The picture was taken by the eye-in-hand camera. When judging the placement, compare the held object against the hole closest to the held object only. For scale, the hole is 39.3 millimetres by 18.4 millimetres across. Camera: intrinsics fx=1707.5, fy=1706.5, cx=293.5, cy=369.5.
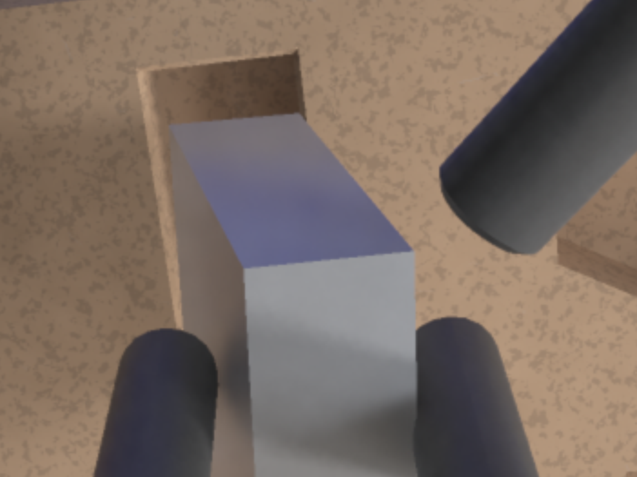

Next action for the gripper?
Tilt the held object's tail end 11° left, pivoting on its leading end. Turn it 4° counterclockwise, as seen from its tail end. Shift the held object 1.4 mm to the near side. Then slide it straight in.
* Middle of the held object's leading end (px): [242, 268]
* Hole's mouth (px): [238, 217]
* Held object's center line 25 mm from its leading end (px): [281, 344]
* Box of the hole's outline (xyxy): [143, 55, 328, 369]
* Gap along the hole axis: 15.2 mm
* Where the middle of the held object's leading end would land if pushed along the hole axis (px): [245, 229]
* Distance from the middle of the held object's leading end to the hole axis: 1.7 mm
